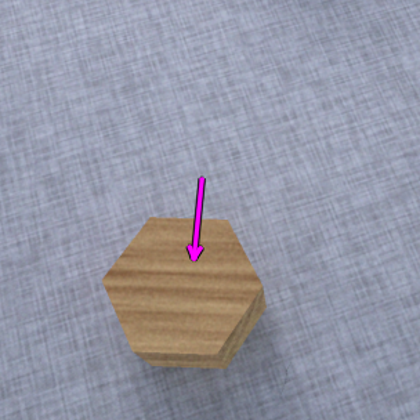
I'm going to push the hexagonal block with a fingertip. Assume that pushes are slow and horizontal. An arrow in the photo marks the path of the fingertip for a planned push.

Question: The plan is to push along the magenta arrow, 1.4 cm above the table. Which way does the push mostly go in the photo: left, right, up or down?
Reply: down

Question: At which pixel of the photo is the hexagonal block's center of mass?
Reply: (188, 294)

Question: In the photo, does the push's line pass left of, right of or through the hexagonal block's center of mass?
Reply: Through it

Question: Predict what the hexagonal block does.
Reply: It slides along with almost no turn.
